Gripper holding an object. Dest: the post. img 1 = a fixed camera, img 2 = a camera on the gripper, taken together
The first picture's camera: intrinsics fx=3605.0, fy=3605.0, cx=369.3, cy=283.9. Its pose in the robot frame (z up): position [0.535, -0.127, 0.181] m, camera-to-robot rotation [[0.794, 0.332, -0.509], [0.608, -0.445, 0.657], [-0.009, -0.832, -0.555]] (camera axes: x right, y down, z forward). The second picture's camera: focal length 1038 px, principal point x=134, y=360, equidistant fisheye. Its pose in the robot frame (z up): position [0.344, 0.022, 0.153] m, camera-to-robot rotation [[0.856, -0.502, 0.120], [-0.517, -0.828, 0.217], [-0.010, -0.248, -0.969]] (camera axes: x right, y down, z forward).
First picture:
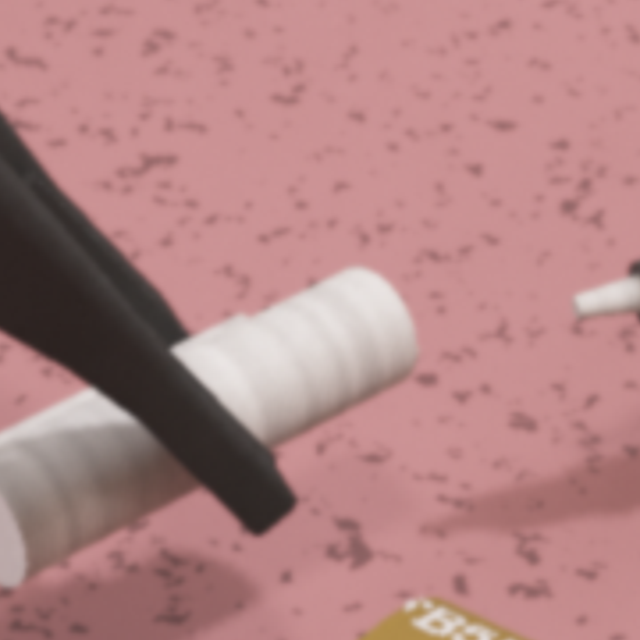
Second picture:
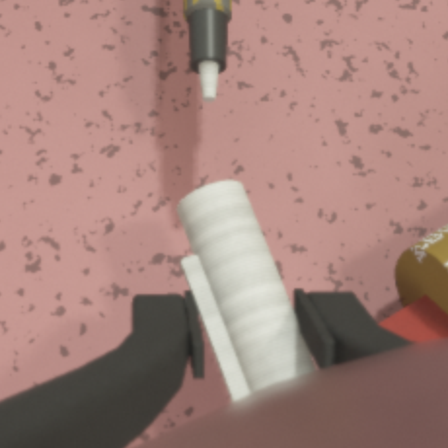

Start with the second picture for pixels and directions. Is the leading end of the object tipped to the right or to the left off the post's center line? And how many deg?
left, 20°

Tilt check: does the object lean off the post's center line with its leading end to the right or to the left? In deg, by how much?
left, 20°

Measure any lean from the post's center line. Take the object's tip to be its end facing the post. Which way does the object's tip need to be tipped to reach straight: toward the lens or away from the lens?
Away from the lens, by 2°.

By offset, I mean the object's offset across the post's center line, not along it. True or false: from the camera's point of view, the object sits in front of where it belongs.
True

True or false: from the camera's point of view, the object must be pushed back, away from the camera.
True
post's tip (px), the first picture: x=575, y=308
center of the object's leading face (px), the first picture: x=378, y=324
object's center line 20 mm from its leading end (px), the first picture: x=189, y=421
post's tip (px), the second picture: x=209, y=99
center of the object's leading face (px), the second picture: x=209, y=196
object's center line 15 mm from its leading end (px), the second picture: x=245, y=288
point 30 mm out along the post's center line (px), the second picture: x=210, y=280
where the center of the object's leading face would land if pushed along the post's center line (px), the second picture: x=207, y=91
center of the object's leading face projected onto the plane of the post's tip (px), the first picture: x=575, y=281
